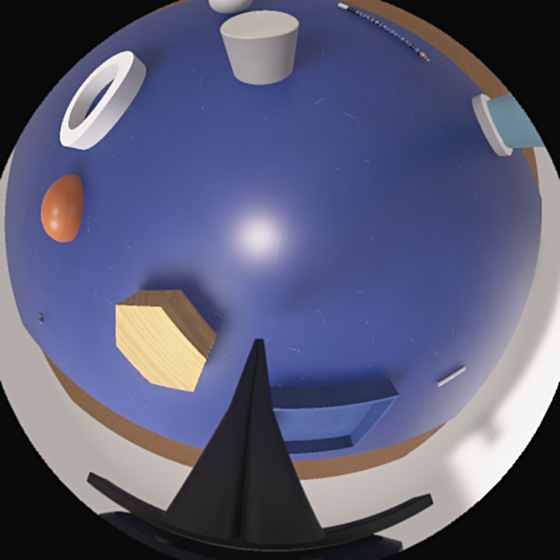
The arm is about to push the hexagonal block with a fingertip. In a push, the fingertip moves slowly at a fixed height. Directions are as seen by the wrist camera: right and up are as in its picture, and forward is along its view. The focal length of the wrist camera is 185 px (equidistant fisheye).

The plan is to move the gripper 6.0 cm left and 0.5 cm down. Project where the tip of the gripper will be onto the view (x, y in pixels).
(176, 341)

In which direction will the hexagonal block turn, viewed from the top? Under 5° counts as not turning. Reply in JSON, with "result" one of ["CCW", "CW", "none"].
{"result": "none"}

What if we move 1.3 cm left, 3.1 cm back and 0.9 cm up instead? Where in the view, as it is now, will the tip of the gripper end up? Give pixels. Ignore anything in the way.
(224, 341)

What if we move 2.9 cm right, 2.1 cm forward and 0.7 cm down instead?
(301, 340)

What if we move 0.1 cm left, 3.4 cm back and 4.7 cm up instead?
(247, 258)
